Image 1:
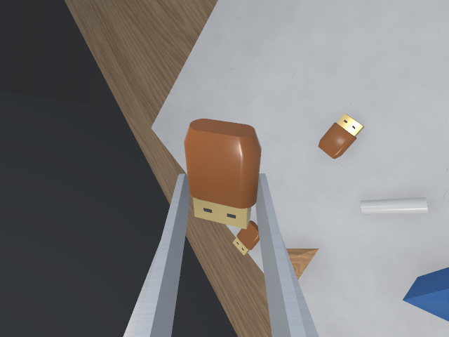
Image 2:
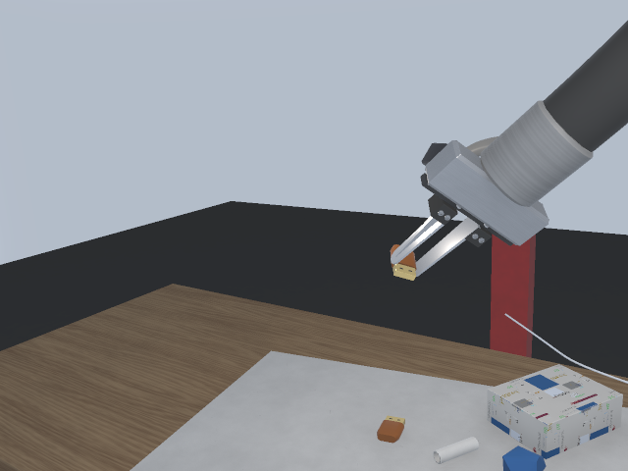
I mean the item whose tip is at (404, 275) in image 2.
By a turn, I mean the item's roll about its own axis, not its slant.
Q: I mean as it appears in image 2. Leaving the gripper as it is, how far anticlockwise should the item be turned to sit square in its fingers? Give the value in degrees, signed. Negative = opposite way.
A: -18

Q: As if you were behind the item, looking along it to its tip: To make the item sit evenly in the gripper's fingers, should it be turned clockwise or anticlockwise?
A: anticlockwise

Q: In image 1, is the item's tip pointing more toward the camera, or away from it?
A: away

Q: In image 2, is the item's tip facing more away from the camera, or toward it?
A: toward
